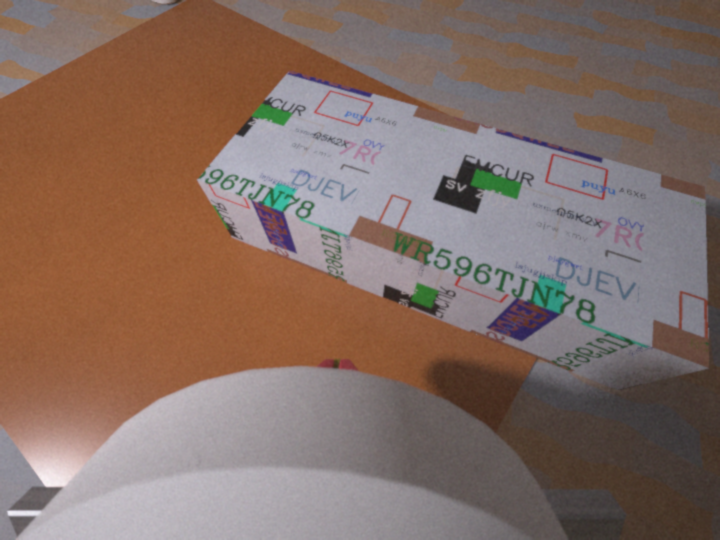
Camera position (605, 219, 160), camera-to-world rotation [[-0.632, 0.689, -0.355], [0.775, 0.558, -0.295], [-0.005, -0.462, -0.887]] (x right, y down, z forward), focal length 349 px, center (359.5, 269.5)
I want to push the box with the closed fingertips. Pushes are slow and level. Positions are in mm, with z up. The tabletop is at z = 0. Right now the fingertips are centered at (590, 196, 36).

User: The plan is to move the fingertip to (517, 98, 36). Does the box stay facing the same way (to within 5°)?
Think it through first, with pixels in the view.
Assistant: The push goes from (337, 367) to (286, 130).
In the view, it goes mostly up.
The center of mass is at (438, 215). Projected to the push's height, it's at (443, 197).
The push's line passes left of the center of mass.
Pushing up, left of the center of mass, turns it clockwise.
Answer: No.
